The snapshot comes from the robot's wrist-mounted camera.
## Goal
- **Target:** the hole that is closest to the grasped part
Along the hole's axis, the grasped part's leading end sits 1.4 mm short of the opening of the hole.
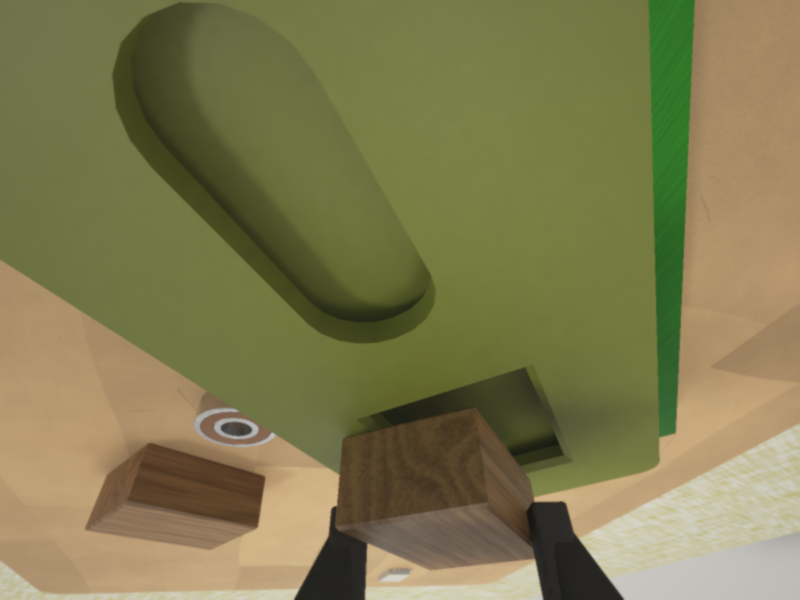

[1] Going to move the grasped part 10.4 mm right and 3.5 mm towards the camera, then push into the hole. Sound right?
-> Not yet. Swing the grasped part's tail end 4° right, pivoting on its leading end. Then make that move, and slide it straight in.

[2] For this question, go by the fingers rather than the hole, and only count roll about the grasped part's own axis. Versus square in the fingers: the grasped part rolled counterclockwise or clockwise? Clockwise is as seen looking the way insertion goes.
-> Counterclockwise
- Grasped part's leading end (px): [444, 458]
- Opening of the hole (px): [478, 443]
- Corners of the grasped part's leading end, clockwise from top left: [347, 436], [472, 406], [526, 476], [426, 494]
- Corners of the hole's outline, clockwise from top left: [366, 420], [526, 371], [566, 461], [446, 490]
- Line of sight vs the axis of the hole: 66°
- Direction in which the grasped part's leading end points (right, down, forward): [-0.01, -0.73, 0.68]
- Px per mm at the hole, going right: 3.5
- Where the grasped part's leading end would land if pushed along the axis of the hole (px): [444, 453]
